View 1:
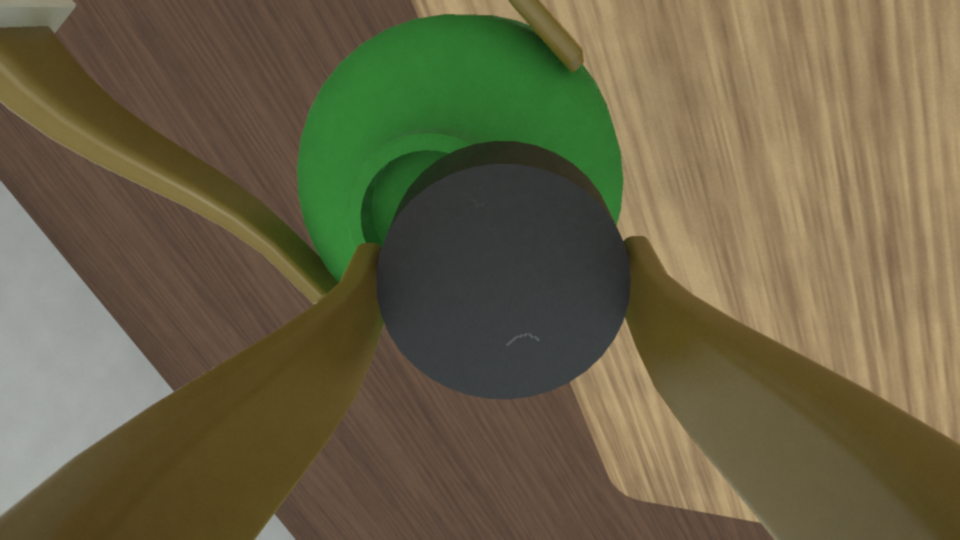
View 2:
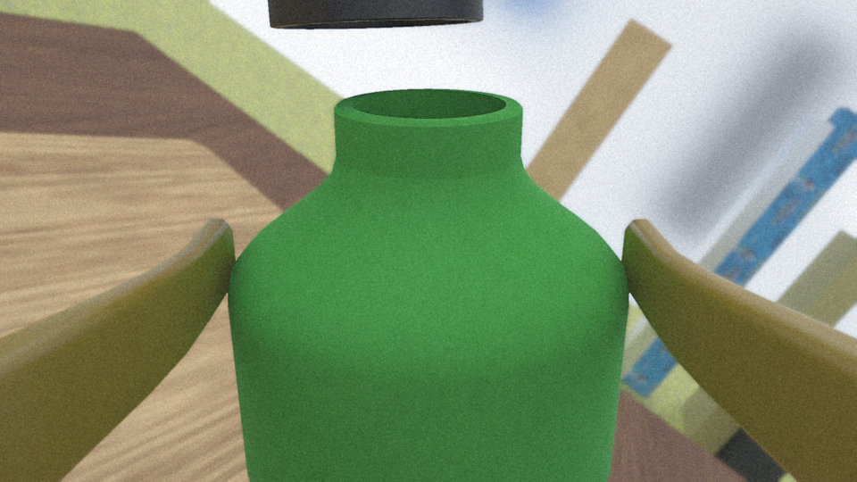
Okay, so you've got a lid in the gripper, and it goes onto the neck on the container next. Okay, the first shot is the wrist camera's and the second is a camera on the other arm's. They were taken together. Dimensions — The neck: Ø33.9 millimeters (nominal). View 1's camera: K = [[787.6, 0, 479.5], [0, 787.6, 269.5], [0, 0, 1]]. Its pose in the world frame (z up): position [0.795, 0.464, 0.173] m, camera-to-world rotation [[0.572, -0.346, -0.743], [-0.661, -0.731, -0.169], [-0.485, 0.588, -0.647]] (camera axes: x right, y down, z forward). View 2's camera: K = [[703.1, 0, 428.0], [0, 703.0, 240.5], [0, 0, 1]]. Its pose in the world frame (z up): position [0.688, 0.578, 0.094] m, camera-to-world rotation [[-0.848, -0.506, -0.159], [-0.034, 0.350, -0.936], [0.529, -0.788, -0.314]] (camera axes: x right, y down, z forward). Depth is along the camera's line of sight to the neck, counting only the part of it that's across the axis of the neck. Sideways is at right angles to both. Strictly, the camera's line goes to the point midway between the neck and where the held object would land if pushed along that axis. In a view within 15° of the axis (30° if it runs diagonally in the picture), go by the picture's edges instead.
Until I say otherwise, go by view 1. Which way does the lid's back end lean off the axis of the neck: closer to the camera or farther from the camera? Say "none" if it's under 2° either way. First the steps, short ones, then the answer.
Leading end at x=502, y=252
10 mm back along its center line: x=502, y=272
If it were straight, that would be at x=496, y=269
The difference has a component of 0.3 px farther from the camera
At about 5.77 px/mm, that's 0.3 / 5.77 = 0.1 mm
Its back end leans asin(0.1 / 10) = 1° that way, so its leading end points closer to the camera
Answer: none

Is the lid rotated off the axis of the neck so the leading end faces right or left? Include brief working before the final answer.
Leading end at x=502, y=252
10 mm back along its center line: x=502, y=272
If it were straight, that would be at x=496, y=269
The difference has a component of 7.1 px right
At about 6.07 px/mm, that's 7.1 / 6.07 = 1.2 mm
Its back end leans asin(1.2 / 10) = 7° that way, so its leading end points left
Answer: left

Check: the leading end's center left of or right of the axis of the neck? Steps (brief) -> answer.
Leading end at x=502, y=252, neck at x=430, y=222
Gap along the axis ≈ 12.4 mm
Pushed straight on, it lands at x=508, y=233
Its miss has a component of 73.9 px right
Scale that way ≈ 5.21 px/mm
Offset = 73.9 / 5.21 = 14.2 mm
Answer: right
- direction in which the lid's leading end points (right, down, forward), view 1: [0.02, -0.36, 0.93]
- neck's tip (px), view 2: x=428, y=102
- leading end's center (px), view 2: x=377, y=25
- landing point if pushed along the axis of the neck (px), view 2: x=379, y=91

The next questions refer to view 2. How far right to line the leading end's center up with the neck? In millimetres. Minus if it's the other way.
9.1

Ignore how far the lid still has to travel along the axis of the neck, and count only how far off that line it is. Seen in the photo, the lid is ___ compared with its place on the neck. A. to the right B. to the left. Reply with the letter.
B
